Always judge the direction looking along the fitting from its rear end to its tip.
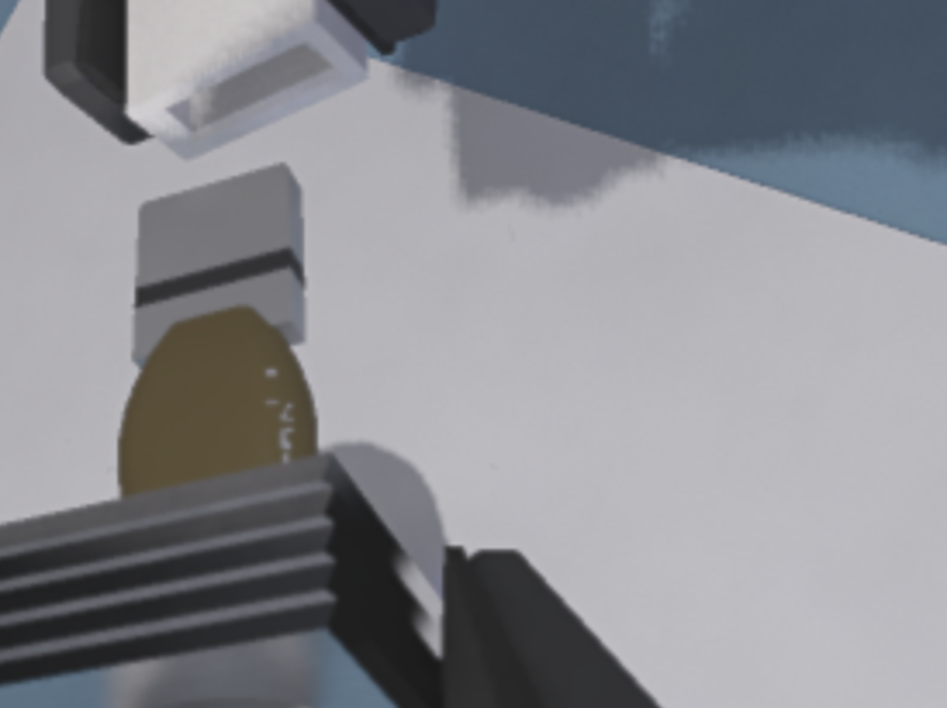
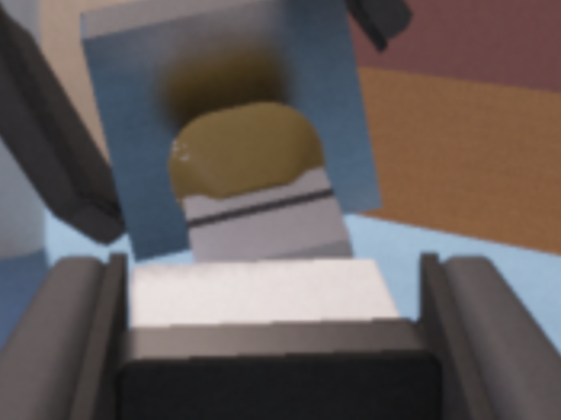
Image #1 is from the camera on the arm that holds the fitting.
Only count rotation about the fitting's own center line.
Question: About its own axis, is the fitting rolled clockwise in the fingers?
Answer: no

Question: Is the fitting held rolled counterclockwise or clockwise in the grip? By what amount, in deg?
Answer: counterclockwise, 25°
